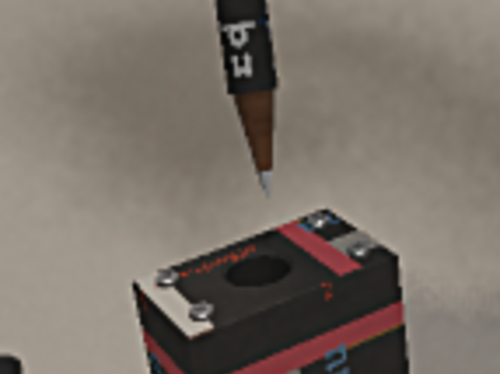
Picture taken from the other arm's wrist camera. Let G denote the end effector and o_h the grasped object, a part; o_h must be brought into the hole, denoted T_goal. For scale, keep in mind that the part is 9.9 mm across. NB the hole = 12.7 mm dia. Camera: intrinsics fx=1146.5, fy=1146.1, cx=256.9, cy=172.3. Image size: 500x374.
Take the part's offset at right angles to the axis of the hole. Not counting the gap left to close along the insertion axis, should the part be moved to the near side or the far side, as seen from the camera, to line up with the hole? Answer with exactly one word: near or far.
near
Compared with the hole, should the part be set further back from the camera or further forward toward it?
Further forward
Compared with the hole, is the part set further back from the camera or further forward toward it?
Further back
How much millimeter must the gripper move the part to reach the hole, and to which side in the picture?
4.2 mm to the left
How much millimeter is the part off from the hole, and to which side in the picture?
4.2 mm to the right
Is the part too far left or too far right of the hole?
right
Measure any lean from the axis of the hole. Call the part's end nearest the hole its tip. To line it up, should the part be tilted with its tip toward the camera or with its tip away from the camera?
Tilt it 20° with its tip away from the camera.
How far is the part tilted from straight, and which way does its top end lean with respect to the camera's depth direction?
20 degrees, top end away from the camera
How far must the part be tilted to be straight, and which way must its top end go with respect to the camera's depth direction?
20 degrees, top end toward the camera
